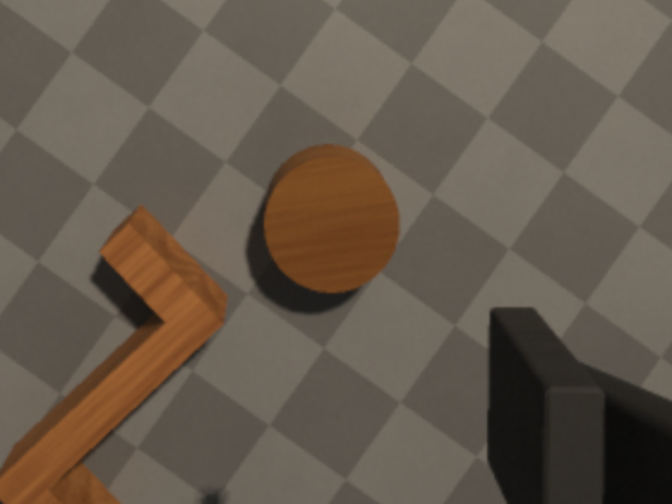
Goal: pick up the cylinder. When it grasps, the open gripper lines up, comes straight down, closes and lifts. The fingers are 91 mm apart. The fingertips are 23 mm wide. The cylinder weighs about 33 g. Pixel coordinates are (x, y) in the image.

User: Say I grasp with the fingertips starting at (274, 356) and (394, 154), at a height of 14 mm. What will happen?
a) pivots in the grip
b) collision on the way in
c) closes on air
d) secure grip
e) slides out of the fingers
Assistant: d
